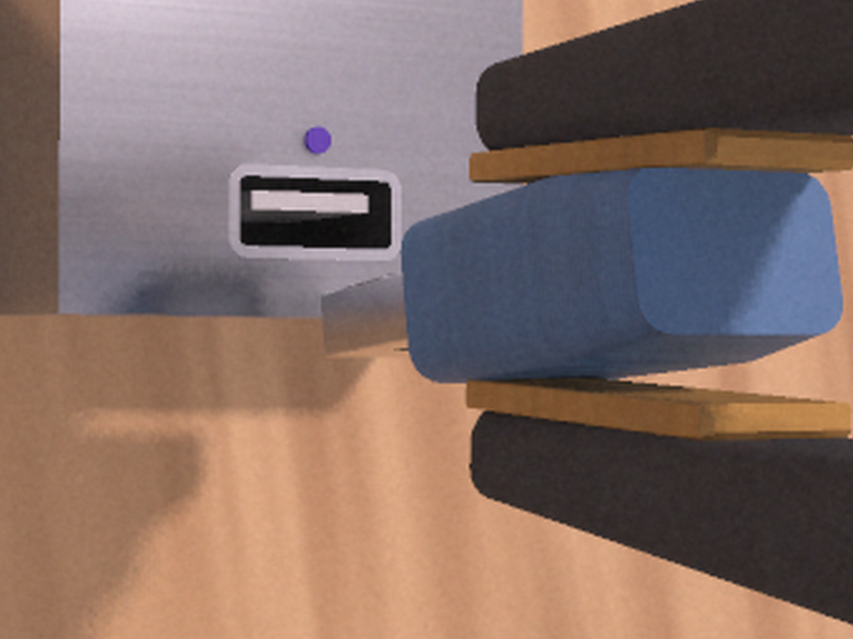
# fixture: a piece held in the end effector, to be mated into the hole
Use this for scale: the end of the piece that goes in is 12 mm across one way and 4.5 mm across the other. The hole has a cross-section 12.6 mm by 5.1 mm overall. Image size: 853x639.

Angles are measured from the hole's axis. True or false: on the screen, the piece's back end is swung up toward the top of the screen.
True
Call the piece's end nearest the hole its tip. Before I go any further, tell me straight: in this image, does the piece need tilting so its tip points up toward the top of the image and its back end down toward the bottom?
Yes
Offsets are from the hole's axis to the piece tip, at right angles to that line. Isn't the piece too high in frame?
No
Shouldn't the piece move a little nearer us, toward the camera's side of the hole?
Yes
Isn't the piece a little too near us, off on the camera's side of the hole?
No
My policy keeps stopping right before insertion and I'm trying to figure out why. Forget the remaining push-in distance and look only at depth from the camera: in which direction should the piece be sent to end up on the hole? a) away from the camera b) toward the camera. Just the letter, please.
b
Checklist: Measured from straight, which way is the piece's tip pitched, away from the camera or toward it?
The tip is pitched 2.6° away from the camera.
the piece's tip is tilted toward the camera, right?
no
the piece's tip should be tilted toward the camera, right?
yes
